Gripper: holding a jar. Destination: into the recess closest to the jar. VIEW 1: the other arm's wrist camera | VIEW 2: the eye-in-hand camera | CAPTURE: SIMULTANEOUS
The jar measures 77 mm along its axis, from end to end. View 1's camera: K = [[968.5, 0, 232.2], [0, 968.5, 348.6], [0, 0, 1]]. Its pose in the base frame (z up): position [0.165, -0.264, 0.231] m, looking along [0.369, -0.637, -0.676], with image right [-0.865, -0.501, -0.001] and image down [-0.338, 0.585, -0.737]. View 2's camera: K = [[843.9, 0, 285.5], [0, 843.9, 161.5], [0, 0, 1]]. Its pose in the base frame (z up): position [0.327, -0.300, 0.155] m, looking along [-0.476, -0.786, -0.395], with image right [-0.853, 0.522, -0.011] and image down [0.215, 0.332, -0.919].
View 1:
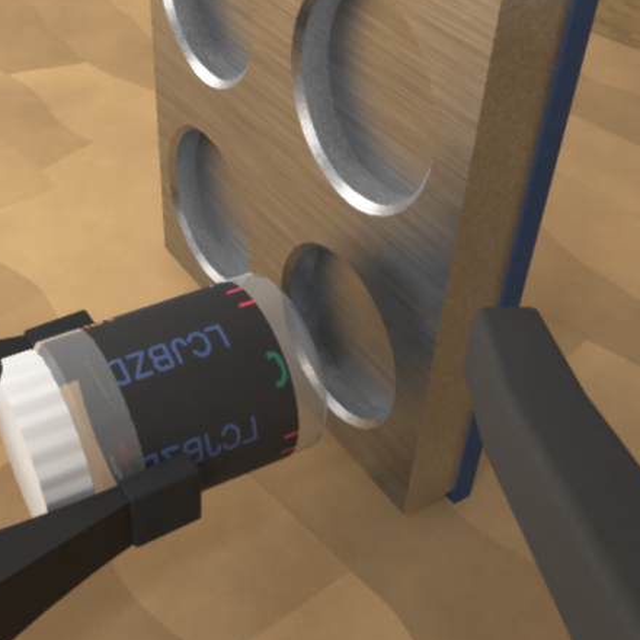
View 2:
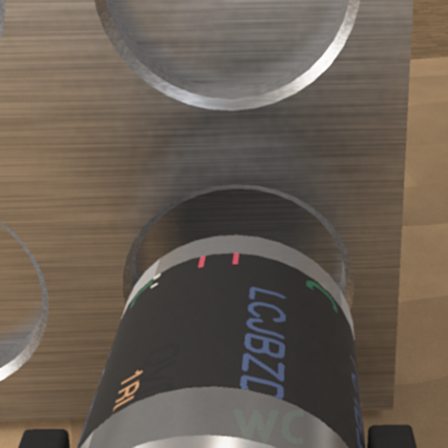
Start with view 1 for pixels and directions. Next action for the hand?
It's lined up and straight, so guide it straight in.

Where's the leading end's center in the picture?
(281, 359)

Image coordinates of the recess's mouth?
(334, 337)

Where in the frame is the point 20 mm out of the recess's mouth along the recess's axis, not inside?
(275, 361)

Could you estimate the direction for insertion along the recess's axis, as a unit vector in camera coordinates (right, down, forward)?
[0.86, -0.34, 0.37]

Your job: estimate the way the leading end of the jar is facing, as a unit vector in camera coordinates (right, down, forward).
[0.89, -0.31, 0.34]

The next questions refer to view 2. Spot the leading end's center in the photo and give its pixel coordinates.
(238, 331)

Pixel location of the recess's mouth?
(239, 289)

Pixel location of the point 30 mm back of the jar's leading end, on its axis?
(228, 421)

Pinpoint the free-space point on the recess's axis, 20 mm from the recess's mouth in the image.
(237, 336)

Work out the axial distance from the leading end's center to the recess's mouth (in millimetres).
18 mm

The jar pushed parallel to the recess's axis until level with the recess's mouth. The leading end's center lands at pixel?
(240, 289)

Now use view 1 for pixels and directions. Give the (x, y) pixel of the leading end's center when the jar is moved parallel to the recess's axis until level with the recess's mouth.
(334, 337)
